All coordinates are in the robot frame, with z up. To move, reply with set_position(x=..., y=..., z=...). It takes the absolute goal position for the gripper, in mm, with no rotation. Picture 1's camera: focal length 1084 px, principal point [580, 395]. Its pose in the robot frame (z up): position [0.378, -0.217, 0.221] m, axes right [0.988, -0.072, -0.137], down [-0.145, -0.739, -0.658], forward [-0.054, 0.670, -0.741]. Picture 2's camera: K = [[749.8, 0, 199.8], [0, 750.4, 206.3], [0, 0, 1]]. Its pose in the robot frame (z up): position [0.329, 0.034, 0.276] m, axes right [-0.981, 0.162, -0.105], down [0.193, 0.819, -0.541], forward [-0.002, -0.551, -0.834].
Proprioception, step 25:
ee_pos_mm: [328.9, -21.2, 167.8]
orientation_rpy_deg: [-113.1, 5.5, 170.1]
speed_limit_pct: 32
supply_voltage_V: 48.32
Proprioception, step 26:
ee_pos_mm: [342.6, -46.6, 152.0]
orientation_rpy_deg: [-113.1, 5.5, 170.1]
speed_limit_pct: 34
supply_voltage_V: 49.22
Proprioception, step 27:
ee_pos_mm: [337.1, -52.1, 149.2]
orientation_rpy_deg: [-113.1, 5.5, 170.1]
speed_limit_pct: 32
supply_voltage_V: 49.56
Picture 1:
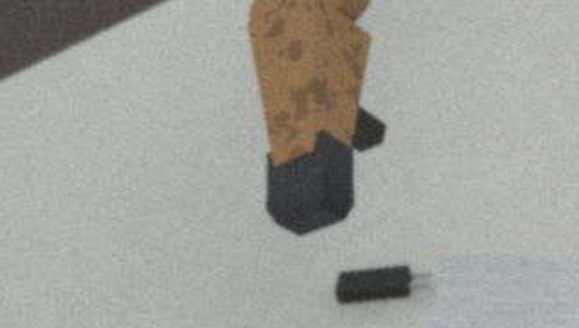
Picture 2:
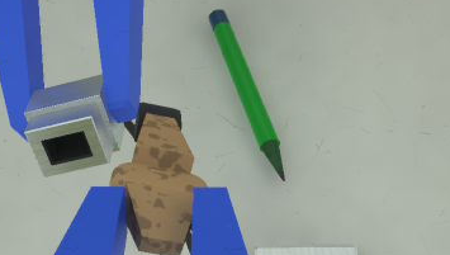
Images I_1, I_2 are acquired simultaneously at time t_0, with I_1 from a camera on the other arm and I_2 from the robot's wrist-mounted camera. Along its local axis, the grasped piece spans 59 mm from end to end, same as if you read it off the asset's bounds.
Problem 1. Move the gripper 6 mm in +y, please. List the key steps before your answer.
Now at [337.1, -52.1, 149.2]
Move by [0.0, 6.0, 0.0]
x: 337.1 + 0.0 = 337.1
y: -52.1 + 6.0 = -46.1
z: 149.2 + 0.0 = 149.2
Final answer: set_position(x=337.1, y=-46.1, z=149.2)
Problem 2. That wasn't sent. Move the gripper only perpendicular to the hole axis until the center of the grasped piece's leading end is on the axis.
set_position(x=364.2, y=-51.5, z=139.5)
